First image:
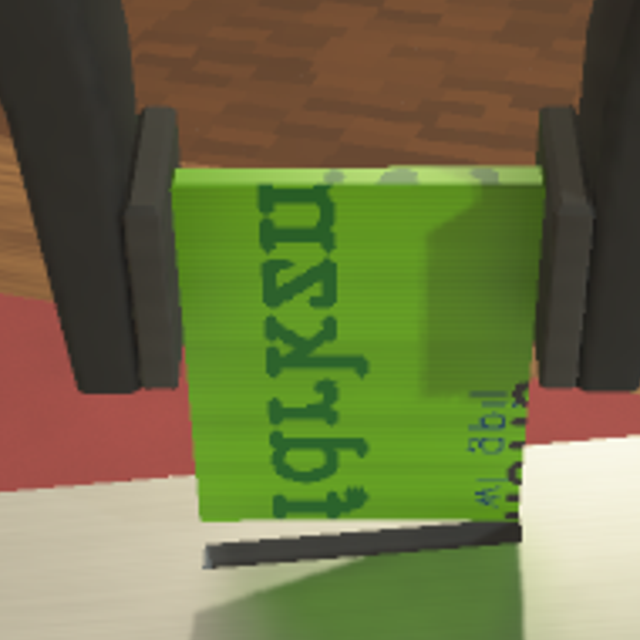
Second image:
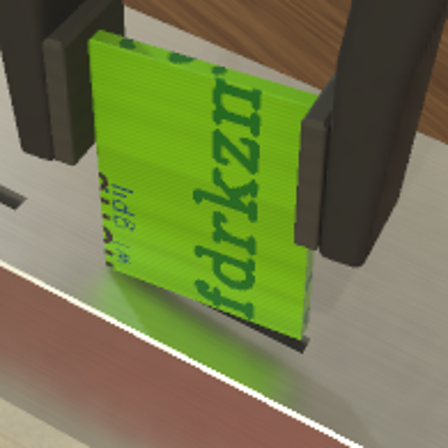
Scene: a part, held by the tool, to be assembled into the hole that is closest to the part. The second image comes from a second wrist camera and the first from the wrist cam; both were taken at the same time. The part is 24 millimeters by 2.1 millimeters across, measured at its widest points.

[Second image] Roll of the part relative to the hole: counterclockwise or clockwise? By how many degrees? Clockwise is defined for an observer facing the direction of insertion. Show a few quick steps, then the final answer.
Across its leading end, its midline runs from [110, 261] to [304, 334]
Matched to the hole, that would run from [111, 260] to [303, 335]
So it's rolled about 1° counterclockwise
Answer: 1° counterclockwise

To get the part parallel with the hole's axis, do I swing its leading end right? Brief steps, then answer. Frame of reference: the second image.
Leading end at [204, 296]
30 mm back along its center line: [203, 83]
If it were straight, that would be at [245, 95]
The difference has a component of 43.4 px left
At about 10.57 px/mm, that's 43.4 / 10.57 = 4.1 mm
Its tail end leans asin(4.1 / 30) = 8° that way, so its leading end points right
Answer: No

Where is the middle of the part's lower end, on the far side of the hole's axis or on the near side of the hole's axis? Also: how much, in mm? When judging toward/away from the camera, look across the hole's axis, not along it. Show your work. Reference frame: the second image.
The second image: leading end at [204, 296], hole at [209, 297]
The first image: leading end at [359, 512], hole at [361, 543]
Let g be the gap along the axis, d the offset away from the second image's camera, and s the offset to the right in the second image
s ≈ -0.6 mm
In the second image it looks 0.0 mm out along the axis: 0.64 g + 0.77 d = 0.0
In the first image it looks 2.3 mm out along the axis: 0.65 g - 0.75 d - 0.11 s = 2.3
Solving: g = 1.8 mm, d = -1.5 mm
Answer: 1.5 mm to the near side
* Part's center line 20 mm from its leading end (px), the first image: [358, 315]
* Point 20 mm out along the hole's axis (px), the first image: [320, 355]
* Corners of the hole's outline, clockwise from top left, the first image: [205, 544], [520, 517], [522, 543], [202, 569]
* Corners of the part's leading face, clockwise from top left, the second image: [115, 255], [308, 327], [300, 341], [106, 267]
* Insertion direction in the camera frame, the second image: [-0.13, 0.75, 0.65]
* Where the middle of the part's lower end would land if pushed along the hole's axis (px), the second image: [202, 306]
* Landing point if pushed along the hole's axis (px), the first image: [362, 527]

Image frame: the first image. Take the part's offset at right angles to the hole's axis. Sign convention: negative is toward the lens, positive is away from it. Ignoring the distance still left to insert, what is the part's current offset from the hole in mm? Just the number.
1.5
